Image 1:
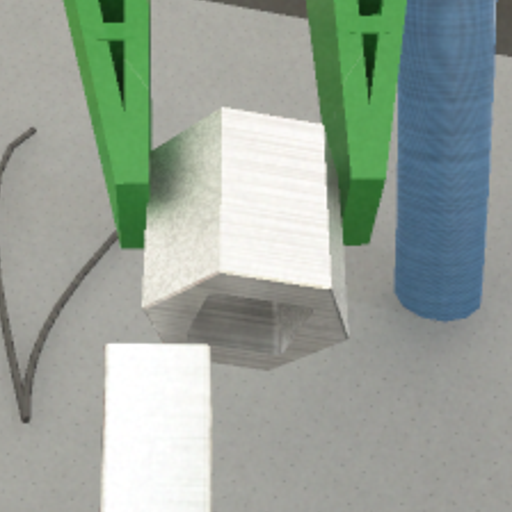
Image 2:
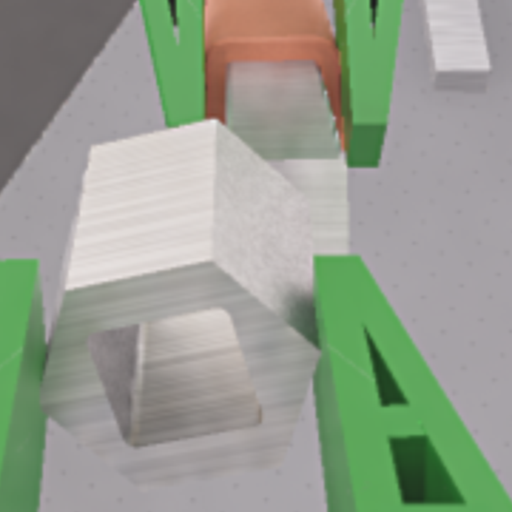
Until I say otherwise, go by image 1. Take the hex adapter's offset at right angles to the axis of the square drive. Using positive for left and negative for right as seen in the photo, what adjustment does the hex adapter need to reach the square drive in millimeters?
+11 mm
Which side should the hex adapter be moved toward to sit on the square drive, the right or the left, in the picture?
left
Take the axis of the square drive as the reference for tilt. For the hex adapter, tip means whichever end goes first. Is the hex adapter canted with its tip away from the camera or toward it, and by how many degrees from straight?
Tip toward the camera, 14°
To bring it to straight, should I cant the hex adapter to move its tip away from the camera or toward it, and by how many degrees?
Tip away from the camera, 14°
